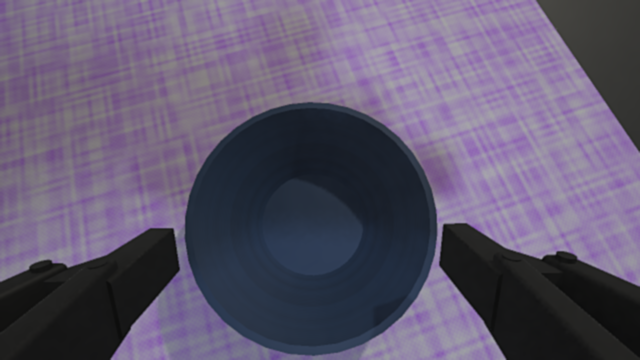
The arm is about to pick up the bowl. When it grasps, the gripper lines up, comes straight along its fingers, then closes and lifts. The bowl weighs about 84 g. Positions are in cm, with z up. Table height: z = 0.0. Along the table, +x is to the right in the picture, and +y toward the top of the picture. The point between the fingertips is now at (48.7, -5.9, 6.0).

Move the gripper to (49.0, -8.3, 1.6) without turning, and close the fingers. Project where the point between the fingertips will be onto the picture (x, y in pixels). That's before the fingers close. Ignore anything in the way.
(317, 298)

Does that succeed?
No

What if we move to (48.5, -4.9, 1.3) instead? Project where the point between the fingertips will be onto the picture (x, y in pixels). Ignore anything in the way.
(308, 232)

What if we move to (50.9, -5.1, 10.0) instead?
(388, 210)

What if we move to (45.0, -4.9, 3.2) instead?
(236, 227)

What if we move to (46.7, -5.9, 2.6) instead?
(271, 250)
